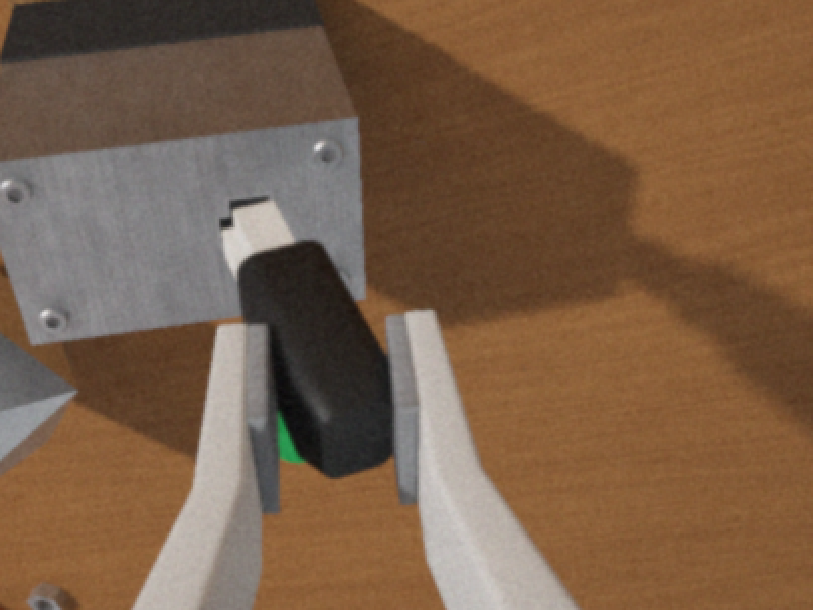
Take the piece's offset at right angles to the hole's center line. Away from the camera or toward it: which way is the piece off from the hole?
toward
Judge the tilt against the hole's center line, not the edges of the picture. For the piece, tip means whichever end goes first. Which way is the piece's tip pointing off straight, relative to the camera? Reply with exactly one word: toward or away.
toward
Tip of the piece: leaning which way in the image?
Left
